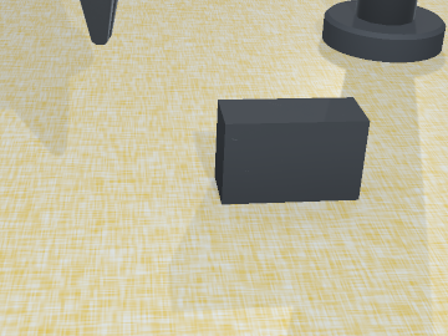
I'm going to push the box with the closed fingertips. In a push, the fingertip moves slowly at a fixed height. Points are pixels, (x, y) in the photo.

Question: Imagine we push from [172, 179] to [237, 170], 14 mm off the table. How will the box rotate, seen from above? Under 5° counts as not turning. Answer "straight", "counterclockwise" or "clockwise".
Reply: straight
